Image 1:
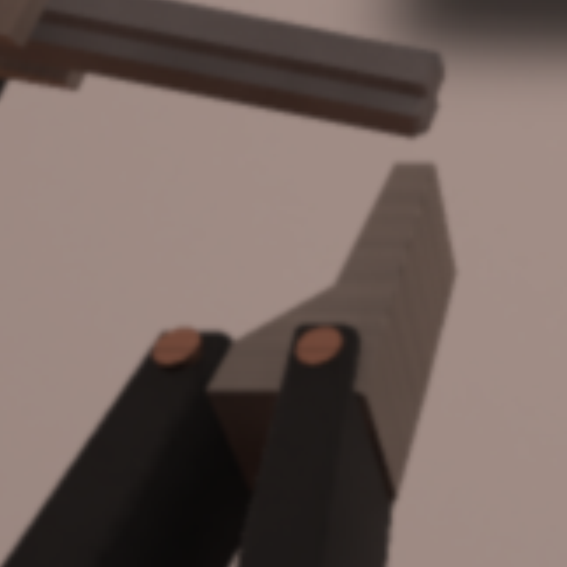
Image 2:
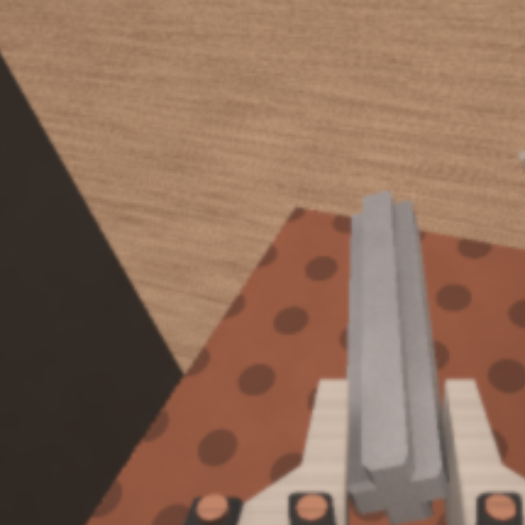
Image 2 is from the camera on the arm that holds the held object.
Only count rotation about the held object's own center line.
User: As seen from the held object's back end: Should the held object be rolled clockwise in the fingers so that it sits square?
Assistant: Yes
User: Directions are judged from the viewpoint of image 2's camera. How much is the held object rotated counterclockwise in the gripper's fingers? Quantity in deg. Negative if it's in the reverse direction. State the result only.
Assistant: +17
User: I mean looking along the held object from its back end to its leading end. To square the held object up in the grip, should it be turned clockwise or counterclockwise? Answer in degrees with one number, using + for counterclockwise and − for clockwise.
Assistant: -17
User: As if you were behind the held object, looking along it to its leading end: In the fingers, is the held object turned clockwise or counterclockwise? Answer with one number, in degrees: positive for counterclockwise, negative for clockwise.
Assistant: +17
